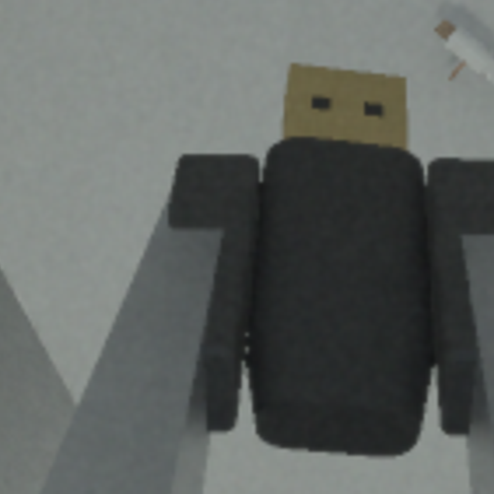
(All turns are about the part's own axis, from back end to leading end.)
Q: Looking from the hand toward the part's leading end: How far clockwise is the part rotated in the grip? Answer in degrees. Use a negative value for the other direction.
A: 8
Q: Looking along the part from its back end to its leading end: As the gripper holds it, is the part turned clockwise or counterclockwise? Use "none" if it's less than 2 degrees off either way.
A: clockwise
